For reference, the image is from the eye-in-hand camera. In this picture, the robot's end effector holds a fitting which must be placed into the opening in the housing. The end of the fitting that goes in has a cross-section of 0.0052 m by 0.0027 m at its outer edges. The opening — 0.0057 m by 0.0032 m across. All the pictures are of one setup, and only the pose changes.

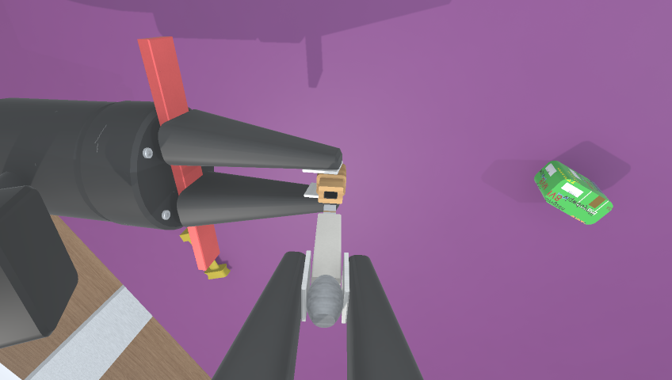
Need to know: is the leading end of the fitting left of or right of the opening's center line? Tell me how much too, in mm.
0 mm
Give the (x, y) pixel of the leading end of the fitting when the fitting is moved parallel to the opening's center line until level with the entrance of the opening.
[330, 195]

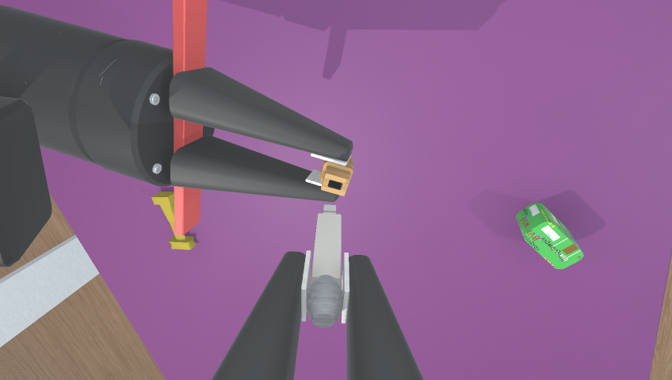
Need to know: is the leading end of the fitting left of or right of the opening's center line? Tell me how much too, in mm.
Left, 1 mm
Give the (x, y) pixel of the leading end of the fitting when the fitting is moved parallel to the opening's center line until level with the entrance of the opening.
[331, 195]

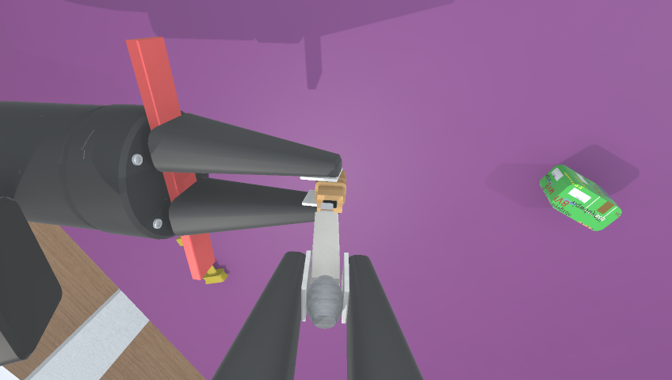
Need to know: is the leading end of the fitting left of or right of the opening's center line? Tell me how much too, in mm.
Left, 1 mm
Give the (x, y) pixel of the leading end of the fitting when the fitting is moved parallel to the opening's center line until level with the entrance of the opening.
[326, 203]

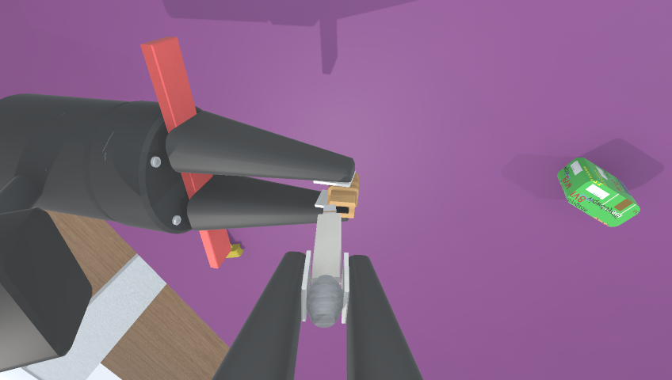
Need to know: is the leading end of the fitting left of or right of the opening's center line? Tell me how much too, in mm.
Left, 5 mm
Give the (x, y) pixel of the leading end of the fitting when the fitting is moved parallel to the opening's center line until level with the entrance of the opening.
[330, 202]

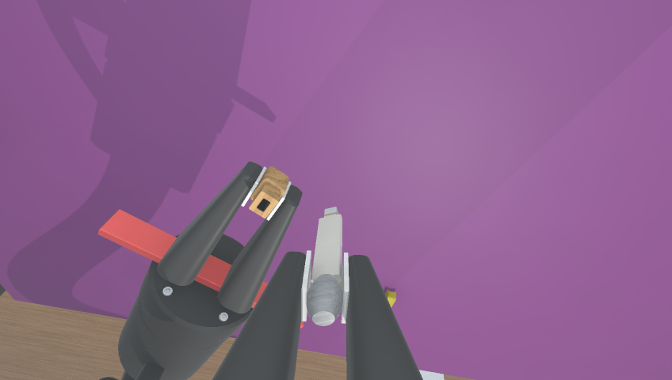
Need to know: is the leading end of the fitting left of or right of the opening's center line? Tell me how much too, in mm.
Right, 29 mm
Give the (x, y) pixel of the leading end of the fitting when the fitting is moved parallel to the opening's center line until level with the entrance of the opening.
[331, 209]

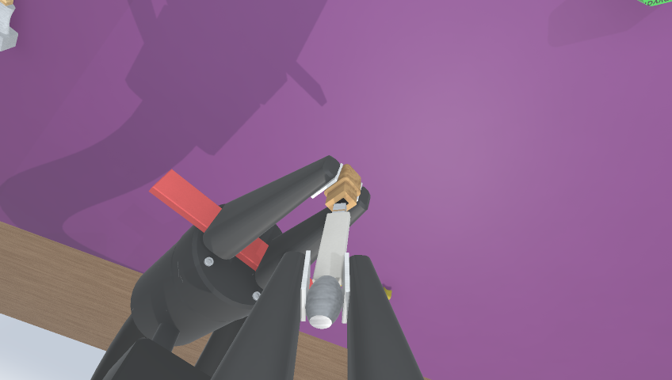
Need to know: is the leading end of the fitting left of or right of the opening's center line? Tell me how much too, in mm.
0 mm
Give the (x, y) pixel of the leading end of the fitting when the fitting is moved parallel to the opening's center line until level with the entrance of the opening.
[340, 204]

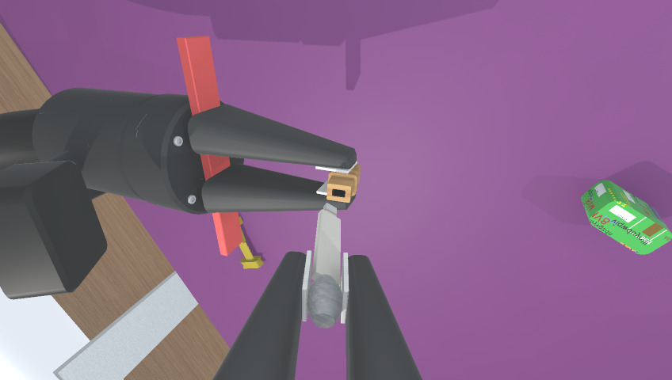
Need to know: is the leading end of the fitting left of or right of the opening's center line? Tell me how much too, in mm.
Left, 1 mm
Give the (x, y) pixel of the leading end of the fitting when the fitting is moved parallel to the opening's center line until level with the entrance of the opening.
[336, 192]
